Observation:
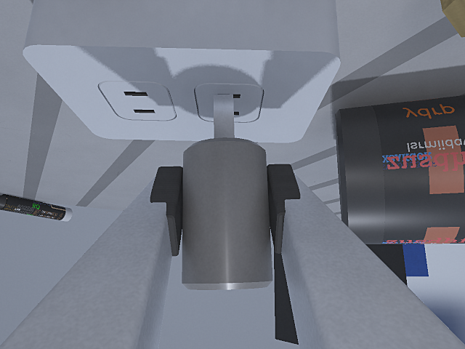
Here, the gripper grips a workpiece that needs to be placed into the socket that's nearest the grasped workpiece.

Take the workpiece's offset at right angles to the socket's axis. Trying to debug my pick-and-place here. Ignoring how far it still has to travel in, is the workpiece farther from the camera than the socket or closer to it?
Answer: Closer
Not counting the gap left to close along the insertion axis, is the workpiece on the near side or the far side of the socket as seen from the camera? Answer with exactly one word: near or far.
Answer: near
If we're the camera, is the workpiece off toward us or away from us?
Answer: toward us
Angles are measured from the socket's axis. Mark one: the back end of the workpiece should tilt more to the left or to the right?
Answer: left
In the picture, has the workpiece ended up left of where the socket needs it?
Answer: Yes
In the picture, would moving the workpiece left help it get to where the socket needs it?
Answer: No
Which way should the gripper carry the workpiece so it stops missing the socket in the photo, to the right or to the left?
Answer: It should carry it to the right.
